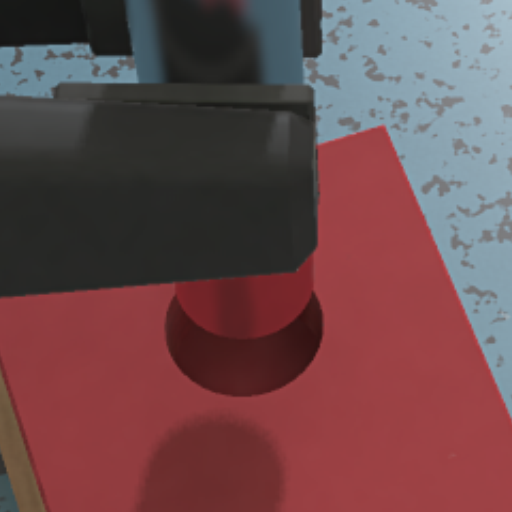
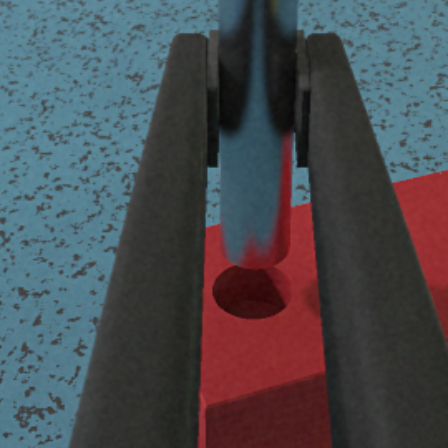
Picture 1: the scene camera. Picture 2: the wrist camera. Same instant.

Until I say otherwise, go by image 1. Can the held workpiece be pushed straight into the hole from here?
Yes. It's lined up and straight, so guide it straight in.

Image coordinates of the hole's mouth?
(244, 325)

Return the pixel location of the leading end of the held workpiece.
(244, 276)

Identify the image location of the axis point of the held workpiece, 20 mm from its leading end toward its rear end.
(232, 170)

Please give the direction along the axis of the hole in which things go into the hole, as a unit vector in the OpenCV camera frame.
[-0.05, 0.46, 0.89]

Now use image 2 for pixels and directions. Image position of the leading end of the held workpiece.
(255, 245)

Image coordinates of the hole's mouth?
(252, 289)

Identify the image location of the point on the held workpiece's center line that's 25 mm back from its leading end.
(256, 141)

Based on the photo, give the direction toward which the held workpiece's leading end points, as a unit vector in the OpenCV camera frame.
[0.00, 0.87, 0.49]

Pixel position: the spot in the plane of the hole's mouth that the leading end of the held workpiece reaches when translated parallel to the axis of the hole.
(254, 287)

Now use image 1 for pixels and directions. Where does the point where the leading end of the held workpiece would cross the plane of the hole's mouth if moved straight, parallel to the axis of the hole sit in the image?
(250, 328)
